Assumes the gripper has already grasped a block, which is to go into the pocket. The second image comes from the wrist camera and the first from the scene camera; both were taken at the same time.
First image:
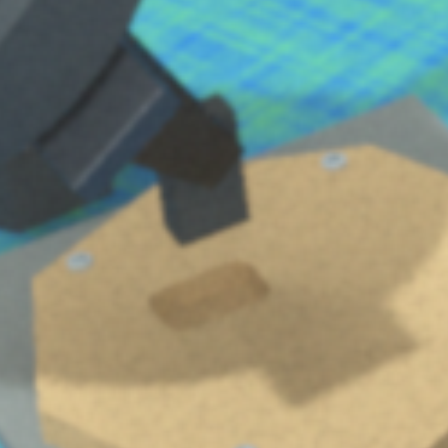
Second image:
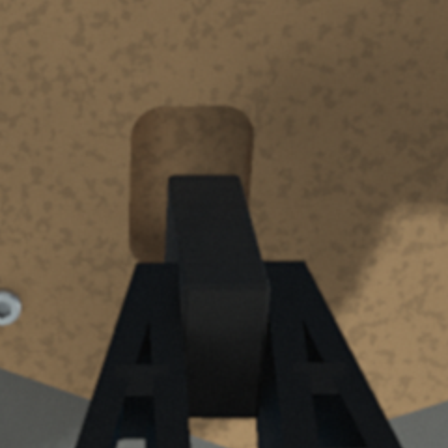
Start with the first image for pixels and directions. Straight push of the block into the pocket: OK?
Yes. It's lined up and straight, so push it straight in.
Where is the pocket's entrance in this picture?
[209, 295]
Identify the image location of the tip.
[207, 225]
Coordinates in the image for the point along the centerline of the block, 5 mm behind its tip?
[204, 204]
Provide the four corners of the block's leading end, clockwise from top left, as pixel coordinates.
[166, 229], [232, 203], [248, 221], [182, 247]
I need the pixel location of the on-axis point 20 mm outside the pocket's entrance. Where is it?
[197, 214]
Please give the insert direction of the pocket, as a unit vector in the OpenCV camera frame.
[0.00, 0.84, 0.54]
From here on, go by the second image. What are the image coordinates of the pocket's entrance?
[189, 190]
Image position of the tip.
[200, 234]
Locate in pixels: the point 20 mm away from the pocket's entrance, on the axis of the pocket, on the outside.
[202, 261]
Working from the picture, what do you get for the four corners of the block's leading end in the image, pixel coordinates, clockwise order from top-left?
[171, 177], [235, 177], [228, 289], [166, 289]
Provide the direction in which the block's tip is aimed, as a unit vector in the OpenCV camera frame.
[0.03, -0.51, 0.86]
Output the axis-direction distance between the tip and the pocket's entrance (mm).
17 mm
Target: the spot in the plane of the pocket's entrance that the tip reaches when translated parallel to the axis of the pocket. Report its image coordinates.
[190, 177]
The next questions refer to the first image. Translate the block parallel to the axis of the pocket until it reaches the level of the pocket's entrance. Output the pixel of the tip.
[217, 292]
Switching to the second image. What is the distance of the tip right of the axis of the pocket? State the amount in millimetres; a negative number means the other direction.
0
